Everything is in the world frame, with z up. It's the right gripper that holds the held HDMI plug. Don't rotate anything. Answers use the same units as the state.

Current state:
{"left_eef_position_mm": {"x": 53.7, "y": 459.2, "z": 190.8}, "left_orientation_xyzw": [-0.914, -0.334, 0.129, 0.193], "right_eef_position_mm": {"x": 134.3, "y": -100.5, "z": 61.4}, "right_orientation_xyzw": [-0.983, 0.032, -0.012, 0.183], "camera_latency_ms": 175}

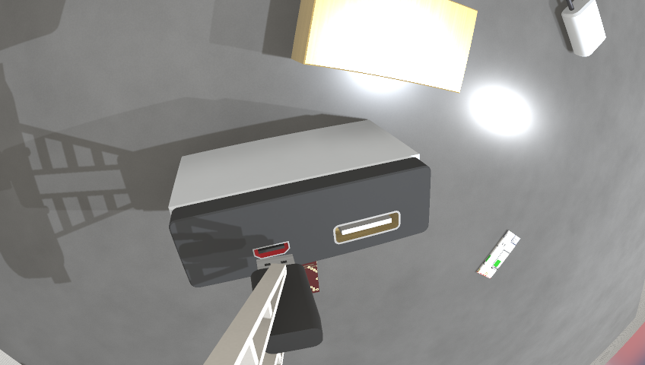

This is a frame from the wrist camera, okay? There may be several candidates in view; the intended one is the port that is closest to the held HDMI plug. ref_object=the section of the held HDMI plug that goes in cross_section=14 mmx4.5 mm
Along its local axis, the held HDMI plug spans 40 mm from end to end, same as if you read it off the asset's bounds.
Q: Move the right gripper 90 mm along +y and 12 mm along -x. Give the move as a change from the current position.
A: {"x": -12.0, "y": 90.0, "z": 0.0}
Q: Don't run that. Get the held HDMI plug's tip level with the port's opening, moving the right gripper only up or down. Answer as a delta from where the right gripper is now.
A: {"x": 0.0, "y": 0.0, "z": -10.6}
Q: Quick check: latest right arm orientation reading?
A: [-0.983, 0.032, -0.012, 0.183]
